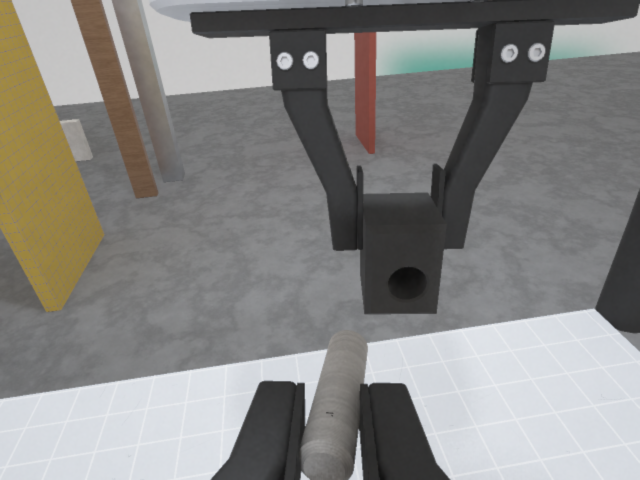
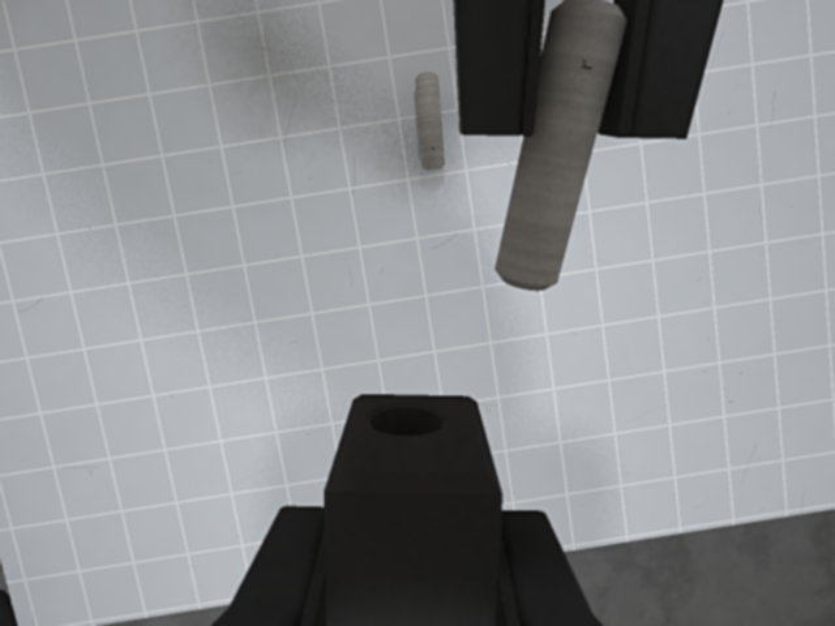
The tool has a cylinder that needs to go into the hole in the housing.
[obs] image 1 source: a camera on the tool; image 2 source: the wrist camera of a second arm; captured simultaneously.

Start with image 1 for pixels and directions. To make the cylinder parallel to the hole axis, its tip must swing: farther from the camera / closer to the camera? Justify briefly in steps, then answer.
Tip at (348, 344)
30 mm back along its center line: (335, 414)
If it were straight, that would be at (352, 430)
The difference has a component of 15.2 px closer to the camera
At about 3.05 px/mm, that's 15.2 / 3.05 = 5.0 mm
Its back end leans asin(5.0 / 30) = 10° that way, so its tip points farther from the camera
Final answer: Closer

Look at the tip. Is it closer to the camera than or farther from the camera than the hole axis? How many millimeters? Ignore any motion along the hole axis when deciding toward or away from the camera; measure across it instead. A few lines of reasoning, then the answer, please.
Image 1: tip at (348, 344), hole at (407, 284)
Image 2: tip at (524, 283), hole at (406, 418)
Let g be the gap along the axis, d the offset away from image 1's camera, and s the offset to the right in image 1
s ≈ -21.6 mm
In image 1 it looks 12.7 mm out along the axis: 0.56 g + 0.82 d + 0.11 s = 12.7
In image 2 it looks 24.6 mm out along the axis: 0.92 g + 0.4 d - 0.06 s = 24.6
Solving: g = 24.7 mm, d = 1.5 mm
Final answer: Farther, 1.5 mm
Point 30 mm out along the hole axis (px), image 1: (424, 342)
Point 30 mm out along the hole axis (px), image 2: (409, 256)
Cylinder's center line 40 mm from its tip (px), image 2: (581, 44)
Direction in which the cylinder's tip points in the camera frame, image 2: [-0.16, 0.92, 0.36]
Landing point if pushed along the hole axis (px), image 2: (516, 409)
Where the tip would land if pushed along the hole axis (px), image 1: (346, 297)

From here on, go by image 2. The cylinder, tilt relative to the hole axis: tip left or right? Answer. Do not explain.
Left

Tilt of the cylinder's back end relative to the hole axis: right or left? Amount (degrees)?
Right, 9 degrees

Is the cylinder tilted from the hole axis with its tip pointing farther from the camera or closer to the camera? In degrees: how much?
Farther, 8 degrees
